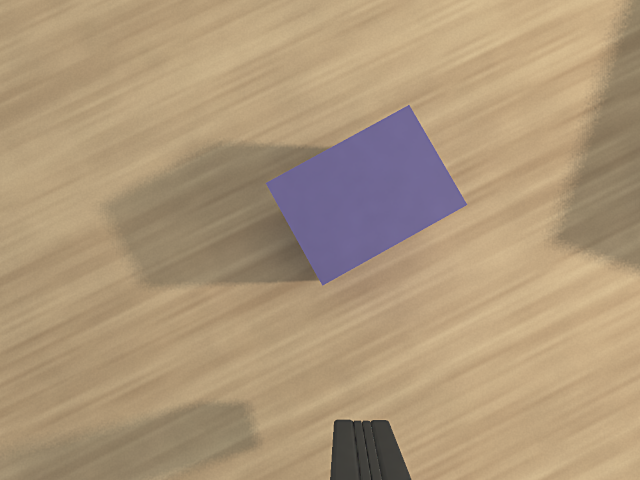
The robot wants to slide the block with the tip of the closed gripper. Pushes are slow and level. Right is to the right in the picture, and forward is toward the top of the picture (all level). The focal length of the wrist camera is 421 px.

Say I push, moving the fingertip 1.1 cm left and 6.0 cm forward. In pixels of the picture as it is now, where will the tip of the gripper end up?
[324, 246]

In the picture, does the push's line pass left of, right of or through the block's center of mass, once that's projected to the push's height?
Left of it

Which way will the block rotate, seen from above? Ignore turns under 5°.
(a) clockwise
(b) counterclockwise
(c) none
a
